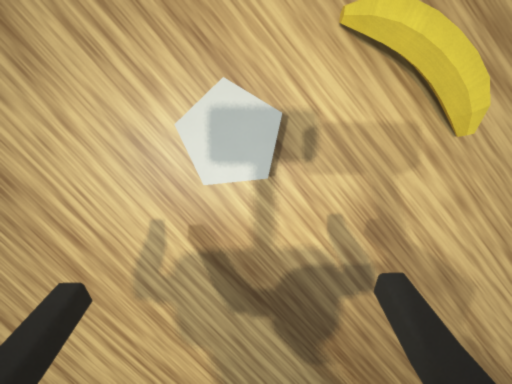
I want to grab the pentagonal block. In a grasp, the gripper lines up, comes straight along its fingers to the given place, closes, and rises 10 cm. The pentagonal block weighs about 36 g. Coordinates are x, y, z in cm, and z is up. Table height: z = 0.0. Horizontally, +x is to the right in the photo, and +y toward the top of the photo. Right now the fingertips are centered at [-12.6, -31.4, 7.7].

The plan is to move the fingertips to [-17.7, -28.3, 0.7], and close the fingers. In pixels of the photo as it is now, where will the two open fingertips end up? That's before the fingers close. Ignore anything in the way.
[75, 184] and [244, 179]

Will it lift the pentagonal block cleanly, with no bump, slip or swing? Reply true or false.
false

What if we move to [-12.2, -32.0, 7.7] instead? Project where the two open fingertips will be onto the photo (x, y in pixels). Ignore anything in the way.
[99, 305] and [384, 297]
